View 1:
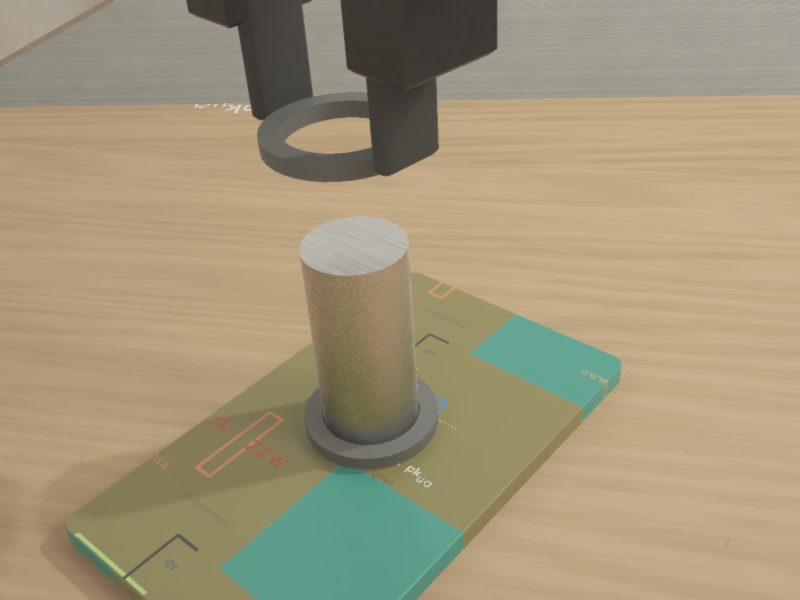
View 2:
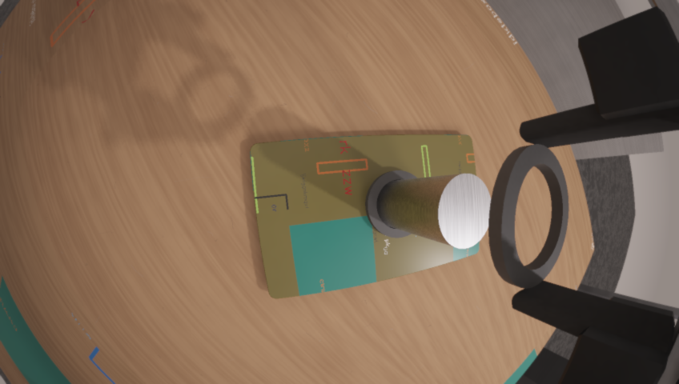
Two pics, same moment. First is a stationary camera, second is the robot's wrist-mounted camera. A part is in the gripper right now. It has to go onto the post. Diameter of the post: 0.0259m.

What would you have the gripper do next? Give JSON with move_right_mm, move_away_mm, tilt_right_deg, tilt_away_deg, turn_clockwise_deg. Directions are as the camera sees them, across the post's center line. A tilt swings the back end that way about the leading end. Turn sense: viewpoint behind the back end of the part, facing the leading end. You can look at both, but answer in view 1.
{"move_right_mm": 0.2, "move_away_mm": -0.3, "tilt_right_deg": 0, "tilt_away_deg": 0, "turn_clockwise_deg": 0}
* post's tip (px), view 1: (353, 244)
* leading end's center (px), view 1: (342, 143)
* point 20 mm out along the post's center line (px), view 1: (346, 168)
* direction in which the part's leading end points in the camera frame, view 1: [0.06, 0.81, 0.58]
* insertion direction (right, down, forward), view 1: [0.06, 0.81, 0.58]
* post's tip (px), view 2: (467, 211)
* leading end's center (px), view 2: (530, 216)
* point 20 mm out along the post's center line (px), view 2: (512, 215)
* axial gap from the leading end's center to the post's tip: 26.2 mm
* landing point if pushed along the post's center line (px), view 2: (467, 210)
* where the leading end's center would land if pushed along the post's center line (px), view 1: (353, 244)
